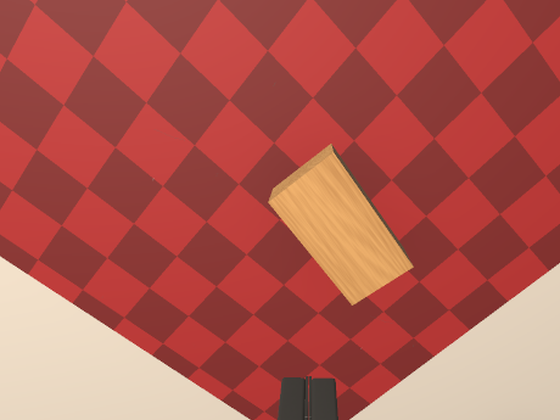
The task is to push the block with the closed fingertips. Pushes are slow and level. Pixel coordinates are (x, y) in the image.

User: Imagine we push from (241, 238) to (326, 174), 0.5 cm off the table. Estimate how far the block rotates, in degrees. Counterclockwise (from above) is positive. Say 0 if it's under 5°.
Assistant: -47
